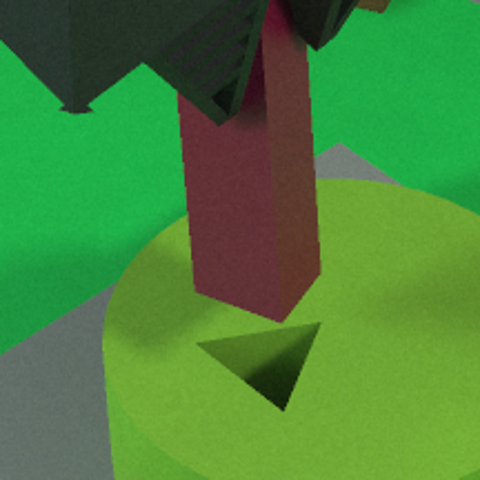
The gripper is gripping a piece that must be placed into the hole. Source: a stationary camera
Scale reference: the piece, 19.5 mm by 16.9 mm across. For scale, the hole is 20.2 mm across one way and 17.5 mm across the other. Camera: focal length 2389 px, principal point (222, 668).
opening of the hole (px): (266, 358)
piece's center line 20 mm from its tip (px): (256, 166)
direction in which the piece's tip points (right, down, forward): [0.08, 0.85, 0.51]

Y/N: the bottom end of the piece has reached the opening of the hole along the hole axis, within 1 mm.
no
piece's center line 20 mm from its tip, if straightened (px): (264, 192)
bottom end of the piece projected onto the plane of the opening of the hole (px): (266, 363)
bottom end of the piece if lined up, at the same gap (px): (266, 290)

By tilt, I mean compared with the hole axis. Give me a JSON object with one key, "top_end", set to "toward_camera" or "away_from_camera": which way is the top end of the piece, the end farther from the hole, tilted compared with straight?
{"top_end": "away_from_camera"}

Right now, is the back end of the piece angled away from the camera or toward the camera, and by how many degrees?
Away from the camera, 21 degrees

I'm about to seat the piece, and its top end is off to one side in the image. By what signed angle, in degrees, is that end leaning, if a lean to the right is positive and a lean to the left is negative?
-3°

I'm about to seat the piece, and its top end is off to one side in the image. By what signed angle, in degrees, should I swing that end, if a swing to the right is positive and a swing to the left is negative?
3°
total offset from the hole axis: 1.1 mm
